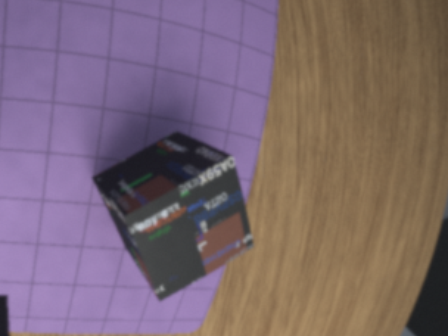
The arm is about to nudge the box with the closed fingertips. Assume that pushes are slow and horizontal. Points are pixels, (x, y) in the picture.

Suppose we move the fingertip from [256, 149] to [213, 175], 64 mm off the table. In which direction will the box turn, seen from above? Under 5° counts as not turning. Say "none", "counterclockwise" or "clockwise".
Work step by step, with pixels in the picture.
In the picture, it goes mostly left.
The center of mass is at [171, 209]. Projected to the push's height, it's at [192, 229].
The push's line passes above the center of mass.
Pushing left, above the center of mass, turns it counterclockwise.
Answer: counterclockwise
